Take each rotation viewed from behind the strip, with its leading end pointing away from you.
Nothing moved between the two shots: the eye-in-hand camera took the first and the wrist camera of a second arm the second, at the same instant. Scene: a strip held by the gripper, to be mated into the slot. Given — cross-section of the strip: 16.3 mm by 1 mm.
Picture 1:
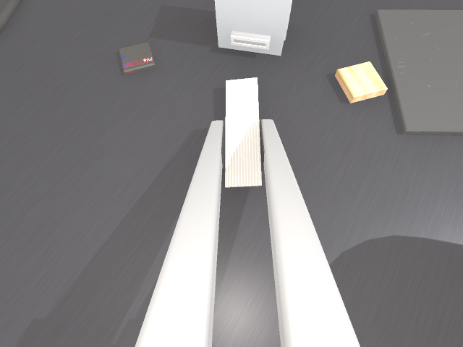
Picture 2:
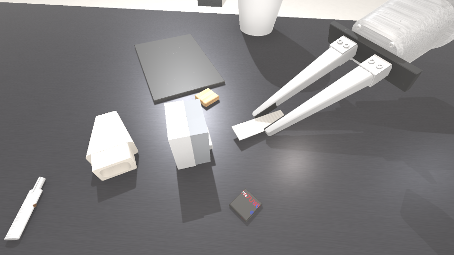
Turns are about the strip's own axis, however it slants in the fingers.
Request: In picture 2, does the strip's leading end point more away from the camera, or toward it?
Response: Toward

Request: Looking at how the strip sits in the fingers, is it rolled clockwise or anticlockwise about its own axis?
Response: Anticlockwise
